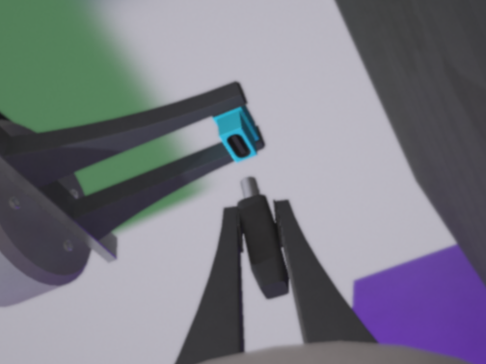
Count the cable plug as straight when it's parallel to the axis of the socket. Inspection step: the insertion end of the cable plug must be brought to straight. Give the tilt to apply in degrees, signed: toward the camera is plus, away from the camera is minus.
-10°
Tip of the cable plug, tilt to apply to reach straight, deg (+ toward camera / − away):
-10°
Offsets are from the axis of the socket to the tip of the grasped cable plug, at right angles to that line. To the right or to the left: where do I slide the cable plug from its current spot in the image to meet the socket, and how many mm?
To the left, 2 mm
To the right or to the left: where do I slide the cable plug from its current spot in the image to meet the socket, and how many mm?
To the left, 2 mm
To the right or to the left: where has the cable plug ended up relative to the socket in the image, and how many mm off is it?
To the right, 2 mm
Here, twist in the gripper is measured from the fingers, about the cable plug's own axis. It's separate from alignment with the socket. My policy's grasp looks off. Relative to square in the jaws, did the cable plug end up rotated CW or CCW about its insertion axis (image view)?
CCW
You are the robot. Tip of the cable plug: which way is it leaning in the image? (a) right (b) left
b
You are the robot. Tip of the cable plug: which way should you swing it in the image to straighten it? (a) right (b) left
a
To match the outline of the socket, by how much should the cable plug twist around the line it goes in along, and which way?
Anticlockwise, 9°.
